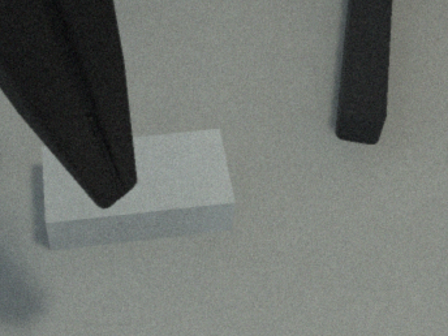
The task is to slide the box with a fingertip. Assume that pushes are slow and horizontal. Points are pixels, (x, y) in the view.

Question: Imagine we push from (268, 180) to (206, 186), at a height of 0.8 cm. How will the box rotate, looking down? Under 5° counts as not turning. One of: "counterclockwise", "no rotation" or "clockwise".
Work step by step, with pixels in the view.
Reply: In the view, it goes mostly left.
The center of mass is at (136, 188). Projected to the push's height, it's at (137, 194).
The push's line passes through the center of mass.
Pushing left, through the center of mass, slides it with almost no turn.
Answer: no rotation
